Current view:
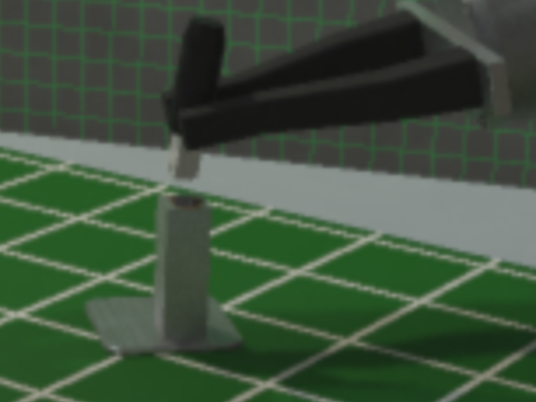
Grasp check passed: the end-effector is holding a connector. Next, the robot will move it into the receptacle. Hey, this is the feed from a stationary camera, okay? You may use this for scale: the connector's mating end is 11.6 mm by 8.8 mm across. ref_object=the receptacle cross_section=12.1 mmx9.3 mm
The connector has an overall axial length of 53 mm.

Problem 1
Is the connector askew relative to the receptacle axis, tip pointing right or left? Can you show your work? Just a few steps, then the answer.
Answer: Tip at (179, 175)
50 mm back along its center line: (206, 29)
If it were straight, that would be at (184, 26)
The difference has a component of 21.6 px right
At about 3.08 px/mm, that's 21.6 / 3.08 = 7.0 mm
Its top leans asin(7.0 / 50) = 8° that way, so its tip points left
=> Left

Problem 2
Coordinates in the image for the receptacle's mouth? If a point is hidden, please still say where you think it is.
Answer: (184, 201)

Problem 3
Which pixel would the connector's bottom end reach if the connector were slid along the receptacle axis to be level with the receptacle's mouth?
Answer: (179, 194)

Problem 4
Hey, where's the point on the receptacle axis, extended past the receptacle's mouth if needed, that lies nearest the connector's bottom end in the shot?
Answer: (185, 181)
